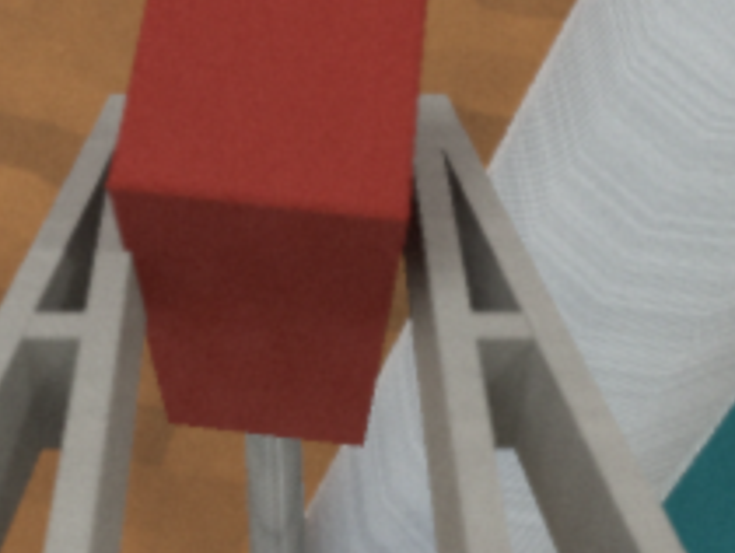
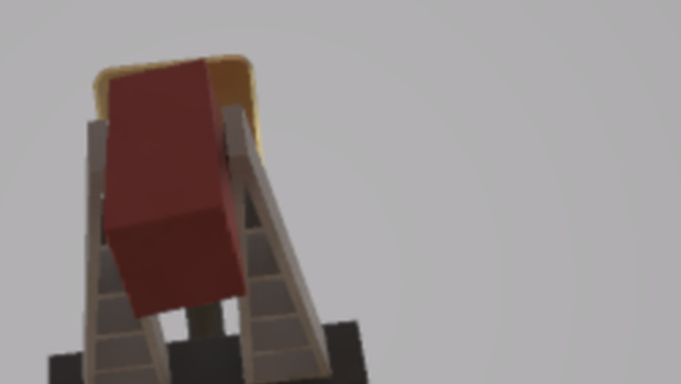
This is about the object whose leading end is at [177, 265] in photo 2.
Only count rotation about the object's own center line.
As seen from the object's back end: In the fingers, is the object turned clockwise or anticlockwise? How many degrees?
Clockwise, 7°

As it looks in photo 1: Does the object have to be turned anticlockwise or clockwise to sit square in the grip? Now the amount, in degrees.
Anticlockwise, 7°

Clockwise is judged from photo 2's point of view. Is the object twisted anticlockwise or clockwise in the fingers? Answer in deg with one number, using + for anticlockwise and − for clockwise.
+7

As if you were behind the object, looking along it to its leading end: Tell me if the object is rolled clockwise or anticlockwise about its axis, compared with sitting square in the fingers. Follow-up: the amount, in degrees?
Clockwise, 7°
